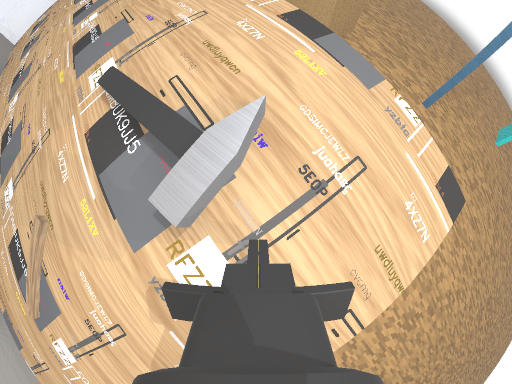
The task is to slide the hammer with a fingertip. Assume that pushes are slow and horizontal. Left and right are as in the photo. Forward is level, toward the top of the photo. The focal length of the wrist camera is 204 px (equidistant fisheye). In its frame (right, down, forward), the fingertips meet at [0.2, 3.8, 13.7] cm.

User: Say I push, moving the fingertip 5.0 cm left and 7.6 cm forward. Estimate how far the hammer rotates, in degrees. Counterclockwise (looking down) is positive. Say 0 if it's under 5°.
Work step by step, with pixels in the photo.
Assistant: The push goes from [258, 247] to [192, 143].
In the photo, it goes mostly up.
The center of mass is at [200, 160].
The push's line passes through the center of mass.
Pushing up, through the center of mass, slides it with almost no turn.
Answer: 0

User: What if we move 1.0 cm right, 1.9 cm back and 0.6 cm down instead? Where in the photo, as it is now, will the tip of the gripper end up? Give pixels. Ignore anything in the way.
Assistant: [272, 271]

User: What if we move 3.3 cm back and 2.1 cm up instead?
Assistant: [258, 303]

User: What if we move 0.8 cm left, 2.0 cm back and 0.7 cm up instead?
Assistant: [245, 278]
